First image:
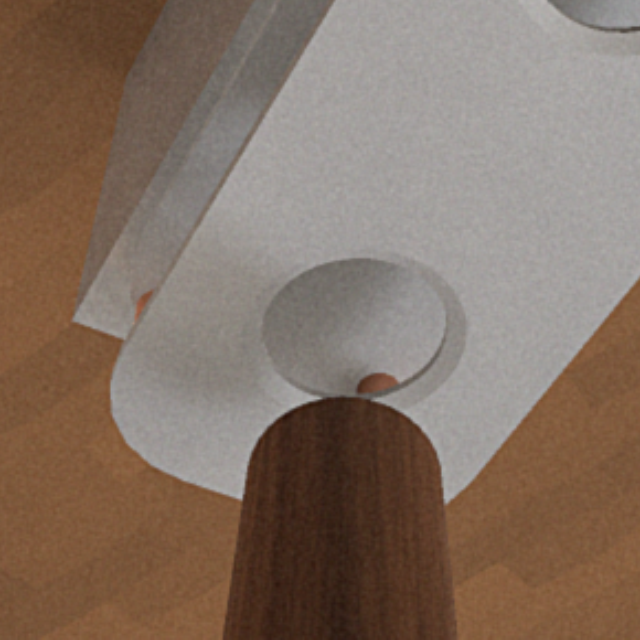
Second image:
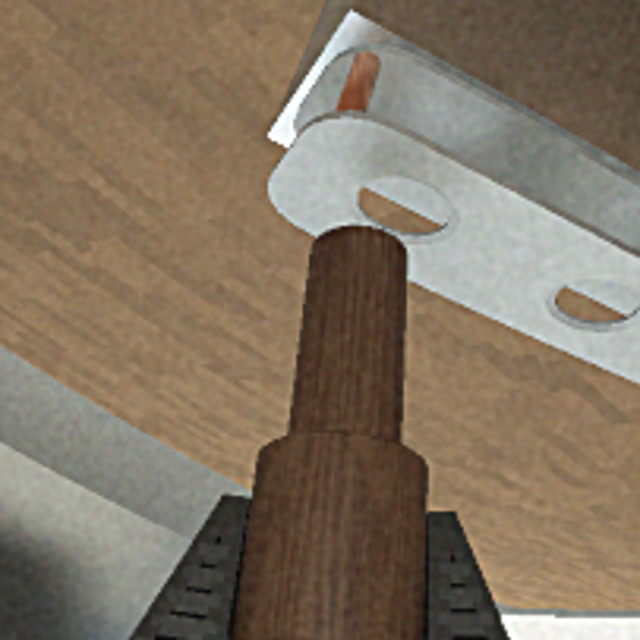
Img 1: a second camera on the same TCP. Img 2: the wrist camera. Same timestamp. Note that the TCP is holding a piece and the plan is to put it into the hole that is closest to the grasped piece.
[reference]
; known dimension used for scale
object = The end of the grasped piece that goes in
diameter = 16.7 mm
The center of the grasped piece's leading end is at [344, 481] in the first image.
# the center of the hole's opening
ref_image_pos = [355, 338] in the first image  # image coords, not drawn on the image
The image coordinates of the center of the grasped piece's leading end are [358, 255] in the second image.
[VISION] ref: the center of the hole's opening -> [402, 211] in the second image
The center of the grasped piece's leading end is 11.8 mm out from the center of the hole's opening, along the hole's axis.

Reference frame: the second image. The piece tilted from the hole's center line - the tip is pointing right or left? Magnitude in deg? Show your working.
Tip at [358, 255]
50 mm back along its center line: [336, 540]
If it were straight, that would be at [273, 536]
The difference has a component of 60.8 px right
At about 7.16 px/mm, that's 60.8 / 7.16 = 8.5 mm
Its tail end leans asin(8.5 / 50) = 10° that way, so its tip points left
So: 10 deg left
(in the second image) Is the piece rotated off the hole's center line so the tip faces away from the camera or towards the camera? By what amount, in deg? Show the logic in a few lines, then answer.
If it were straight, the piece would be seen about 59° from end-on
It's seen about 53° from end-on
Its tail end leans 59 - 53 = 6° towards the camera, so its tip points away from the camera
So: 6 deg away
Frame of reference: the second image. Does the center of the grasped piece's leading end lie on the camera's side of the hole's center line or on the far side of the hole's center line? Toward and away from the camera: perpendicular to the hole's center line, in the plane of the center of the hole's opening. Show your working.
The second image: tip at [358, 255], hole at [402, 211]
The first image: tip at [344, 481], hole at [355, 338]
Let g be the gap along the axis, d the offset away from the second image's camera, and s the offset to the right in the second image
s ≈ -5.3 mm
In the second image it looks 9.2 mm out along the axis: 0.82 g + 0.58 d + 0.01 s = 9.2
In the first image it looks -2.0 mm across the axis (right is positive): 0.97 d + 0.25 s = -2.0
Solving: g = 11.8 mm, d = -0.7 mm
So: camera's side
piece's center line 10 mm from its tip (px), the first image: [342, 566]
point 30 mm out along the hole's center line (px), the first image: [381, 637]
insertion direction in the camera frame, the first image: [-0.06, -0.47, 0.88]
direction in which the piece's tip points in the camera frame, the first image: [0.01, -0.30, 0.95]
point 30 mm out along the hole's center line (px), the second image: [363, 358]
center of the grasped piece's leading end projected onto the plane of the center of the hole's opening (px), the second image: [374, 201]
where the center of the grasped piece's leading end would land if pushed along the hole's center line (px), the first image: [337, 380]
